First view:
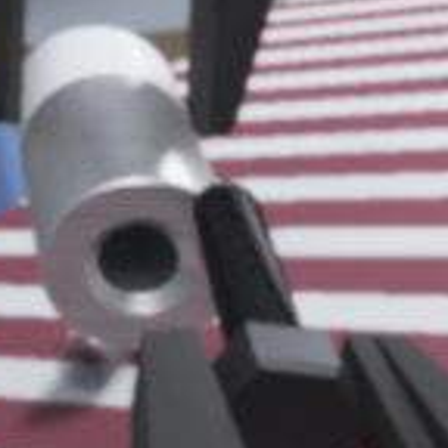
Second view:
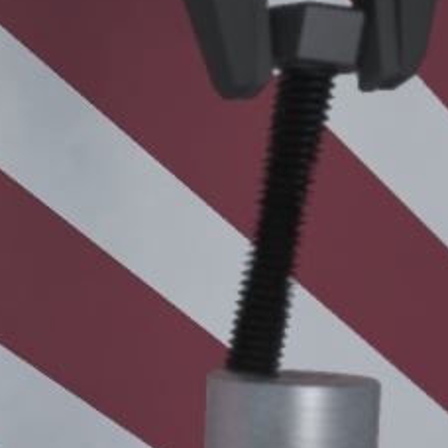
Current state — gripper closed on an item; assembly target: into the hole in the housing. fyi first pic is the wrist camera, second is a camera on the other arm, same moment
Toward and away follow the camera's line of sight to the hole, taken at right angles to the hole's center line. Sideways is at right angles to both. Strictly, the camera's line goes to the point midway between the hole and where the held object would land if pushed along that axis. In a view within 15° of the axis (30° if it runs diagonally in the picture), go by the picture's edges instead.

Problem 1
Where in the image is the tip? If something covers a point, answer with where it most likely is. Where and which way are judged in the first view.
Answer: [225, 210]
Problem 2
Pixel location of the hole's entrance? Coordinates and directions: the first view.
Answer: [140, 267]
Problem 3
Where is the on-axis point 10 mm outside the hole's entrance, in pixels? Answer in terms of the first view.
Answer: [158, 330]
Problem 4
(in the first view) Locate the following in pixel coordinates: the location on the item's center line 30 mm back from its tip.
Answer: [275, 376]
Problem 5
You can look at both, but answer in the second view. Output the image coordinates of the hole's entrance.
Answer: [291, 375]
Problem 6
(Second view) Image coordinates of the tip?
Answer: [250, 374]
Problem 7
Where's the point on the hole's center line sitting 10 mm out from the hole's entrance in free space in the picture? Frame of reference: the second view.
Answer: [296, 286]
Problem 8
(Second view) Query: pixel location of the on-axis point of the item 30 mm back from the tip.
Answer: [305, 82]
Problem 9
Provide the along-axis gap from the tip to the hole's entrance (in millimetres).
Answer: 0.6 mm
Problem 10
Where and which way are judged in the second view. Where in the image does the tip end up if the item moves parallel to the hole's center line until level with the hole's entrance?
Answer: [250, 379]
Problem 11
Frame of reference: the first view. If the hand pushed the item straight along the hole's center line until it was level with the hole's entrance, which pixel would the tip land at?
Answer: [224, 207]
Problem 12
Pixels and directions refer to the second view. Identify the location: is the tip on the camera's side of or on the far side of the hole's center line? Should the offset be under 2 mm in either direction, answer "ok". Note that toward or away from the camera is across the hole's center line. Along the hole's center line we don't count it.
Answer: camera's side
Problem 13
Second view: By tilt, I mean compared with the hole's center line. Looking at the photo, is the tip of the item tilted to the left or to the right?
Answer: To the left.
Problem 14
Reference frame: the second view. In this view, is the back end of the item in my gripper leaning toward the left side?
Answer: No
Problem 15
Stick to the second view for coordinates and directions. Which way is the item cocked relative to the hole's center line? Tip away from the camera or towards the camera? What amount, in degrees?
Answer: away, 5 degrees
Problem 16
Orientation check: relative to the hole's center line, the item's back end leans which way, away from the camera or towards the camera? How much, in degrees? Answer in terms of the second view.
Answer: towards, 5 degrees
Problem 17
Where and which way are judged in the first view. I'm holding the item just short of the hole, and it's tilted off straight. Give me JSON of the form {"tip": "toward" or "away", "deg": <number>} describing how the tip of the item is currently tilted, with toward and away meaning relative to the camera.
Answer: {"tip": "away", "deg": 9}
